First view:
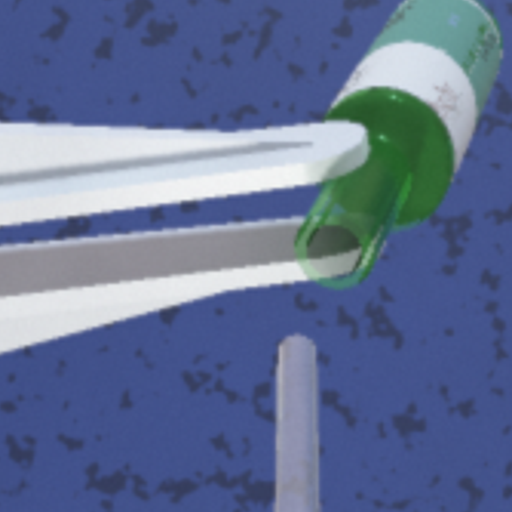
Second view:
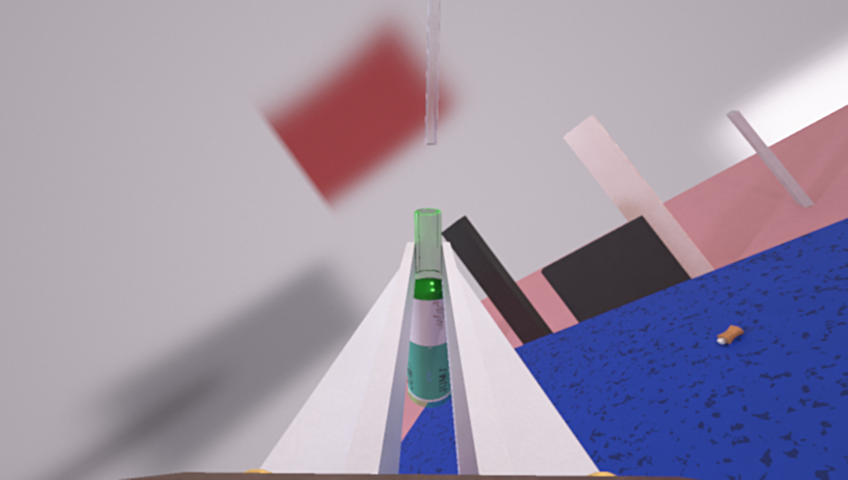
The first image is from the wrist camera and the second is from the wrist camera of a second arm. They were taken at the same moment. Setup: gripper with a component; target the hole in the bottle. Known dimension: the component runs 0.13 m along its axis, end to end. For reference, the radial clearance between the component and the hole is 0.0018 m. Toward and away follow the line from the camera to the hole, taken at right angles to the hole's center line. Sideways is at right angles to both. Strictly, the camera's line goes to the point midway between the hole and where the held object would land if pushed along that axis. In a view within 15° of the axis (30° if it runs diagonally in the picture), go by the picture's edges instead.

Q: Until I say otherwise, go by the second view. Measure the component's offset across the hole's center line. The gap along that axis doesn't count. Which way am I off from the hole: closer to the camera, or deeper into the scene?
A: Deeper into the scene.

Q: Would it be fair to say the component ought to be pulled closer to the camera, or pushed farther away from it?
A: pulled

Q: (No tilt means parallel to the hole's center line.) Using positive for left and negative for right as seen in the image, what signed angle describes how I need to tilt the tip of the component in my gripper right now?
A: -2.0°

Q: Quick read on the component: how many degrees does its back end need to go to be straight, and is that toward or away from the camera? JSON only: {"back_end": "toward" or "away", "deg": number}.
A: {"back_end": "toward", "deg": 13.8}

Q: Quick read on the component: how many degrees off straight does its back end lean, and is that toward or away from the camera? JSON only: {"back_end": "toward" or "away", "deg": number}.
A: {"back_end": "away", "deg": 13.8}

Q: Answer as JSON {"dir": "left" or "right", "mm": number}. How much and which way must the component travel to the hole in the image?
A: {"dir": "left", "mm": 1.8}

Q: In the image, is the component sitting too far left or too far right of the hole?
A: Right
